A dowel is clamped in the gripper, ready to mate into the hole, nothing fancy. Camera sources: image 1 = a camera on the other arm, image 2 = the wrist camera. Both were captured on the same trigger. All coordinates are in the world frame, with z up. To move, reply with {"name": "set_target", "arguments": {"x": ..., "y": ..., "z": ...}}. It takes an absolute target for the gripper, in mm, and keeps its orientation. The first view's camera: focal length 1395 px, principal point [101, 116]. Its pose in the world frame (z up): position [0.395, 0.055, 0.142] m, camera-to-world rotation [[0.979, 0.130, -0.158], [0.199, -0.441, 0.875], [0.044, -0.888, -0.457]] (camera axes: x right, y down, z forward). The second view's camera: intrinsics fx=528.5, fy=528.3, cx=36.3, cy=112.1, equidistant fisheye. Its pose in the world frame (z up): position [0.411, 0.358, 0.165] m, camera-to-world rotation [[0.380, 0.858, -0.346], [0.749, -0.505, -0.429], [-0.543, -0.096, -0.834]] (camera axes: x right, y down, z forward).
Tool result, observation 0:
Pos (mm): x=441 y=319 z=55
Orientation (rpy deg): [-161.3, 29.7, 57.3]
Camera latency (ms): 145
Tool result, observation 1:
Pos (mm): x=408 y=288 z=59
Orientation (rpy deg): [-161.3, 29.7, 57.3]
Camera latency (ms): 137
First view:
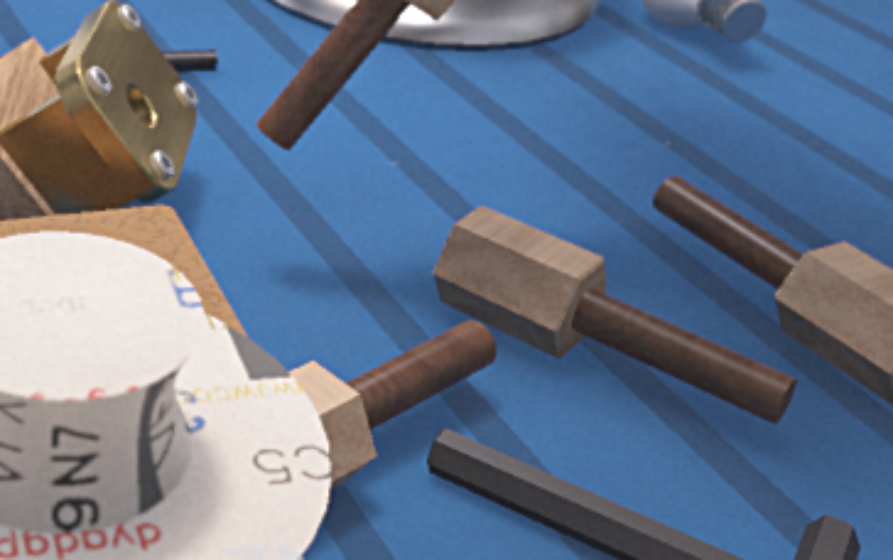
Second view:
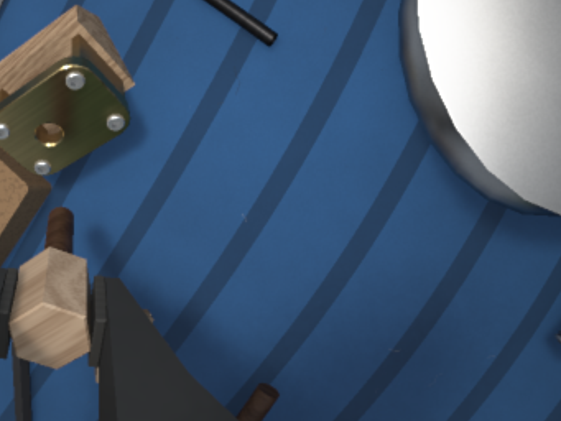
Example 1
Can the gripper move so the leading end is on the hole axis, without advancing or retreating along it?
{"name": "set_target", "arguments": {"x": 398, "y": 295, "z": 71}}
